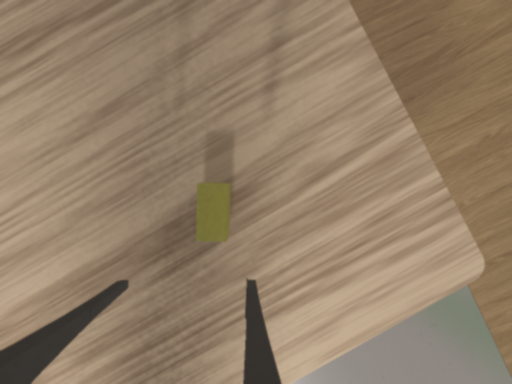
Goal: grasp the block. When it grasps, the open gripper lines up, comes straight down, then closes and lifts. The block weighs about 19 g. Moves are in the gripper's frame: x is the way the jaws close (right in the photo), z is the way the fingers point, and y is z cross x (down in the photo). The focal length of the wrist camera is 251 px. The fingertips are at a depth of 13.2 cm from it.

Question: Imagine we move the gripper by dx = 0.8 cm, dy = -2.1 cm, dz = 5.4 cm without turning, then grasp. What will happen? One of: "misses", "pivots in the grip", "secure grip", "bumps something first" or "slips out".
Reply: secure grip

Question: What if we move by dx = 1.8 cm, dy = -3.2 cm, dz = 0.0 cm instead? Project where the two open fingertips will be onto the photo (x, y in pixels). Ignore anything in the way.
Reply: [162, 223] and [281, 223]

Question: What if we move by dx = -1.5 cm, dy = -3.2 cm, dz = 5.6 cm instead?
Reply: [143, 208] and [227, 208]

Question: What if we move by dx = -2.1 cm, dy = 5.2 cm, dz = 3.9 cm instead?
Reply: [127, 332] and [217, 331]
